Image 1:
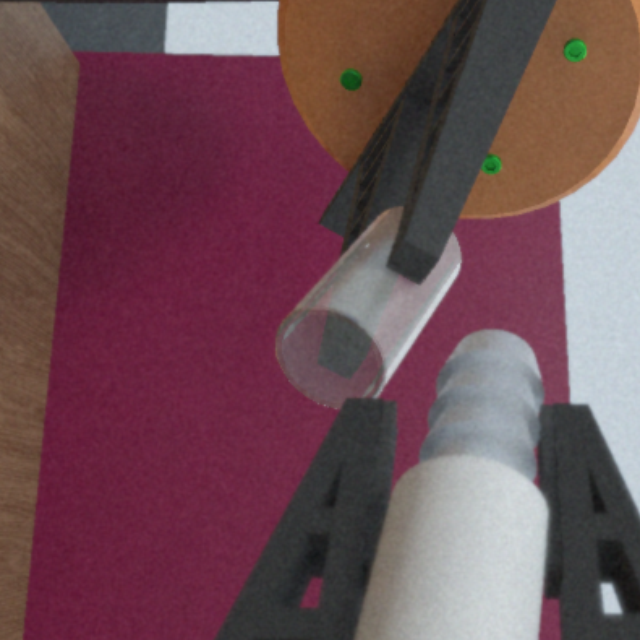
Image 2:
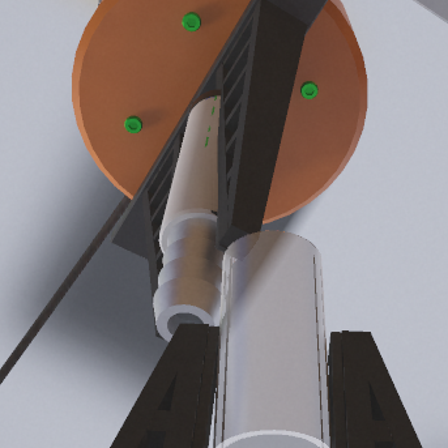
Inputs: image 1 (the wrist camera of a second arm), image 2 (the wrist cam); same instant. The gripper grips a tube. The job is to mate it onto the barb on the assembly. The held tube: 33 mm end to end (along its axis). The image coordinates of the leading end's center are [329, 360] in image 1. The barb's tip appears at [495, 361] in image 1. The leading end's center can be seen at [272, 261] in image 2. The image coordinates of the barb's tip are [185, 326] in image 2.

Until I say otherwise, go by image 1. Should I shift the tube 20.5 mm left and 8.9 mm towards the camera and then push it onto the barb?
Not yet. That move goes the wrong way. Tilt the tube's back end 11 degrees left and 6 degrees towards the camera, pivoting on its leading end. Move the tube 20.5 mm right and 8.9 mm towards the camera. Then push it straight on.
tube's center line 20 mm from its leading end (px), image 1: [384, 289]
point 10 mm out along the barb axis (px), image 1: [503, 311]
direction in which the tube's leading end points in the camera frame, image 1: [-0.25, 0.44, -0.86]
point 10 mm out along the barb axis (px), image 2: [178, 369]
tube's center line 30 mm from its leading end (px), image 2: [272, 436]
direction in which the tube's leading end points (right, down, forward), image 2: [0.00, -0.74, 0.67]
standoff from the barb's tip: 1.7 mm
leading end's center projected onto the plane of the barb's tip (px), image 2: [272, 254]
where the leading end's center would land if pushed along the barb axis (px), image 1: [326, 368]
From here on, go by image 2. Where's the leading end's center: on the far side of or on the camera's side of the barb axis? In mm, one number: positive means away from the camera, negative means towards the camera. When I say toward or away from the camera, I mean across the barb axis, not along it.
-18.2
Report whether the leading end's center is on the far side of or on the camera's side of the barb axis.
camera's side
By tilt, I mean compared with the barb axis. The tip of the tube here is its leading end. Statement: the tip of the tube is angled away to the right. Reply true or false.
false
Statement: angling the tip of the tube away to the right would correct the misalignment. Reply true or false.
true
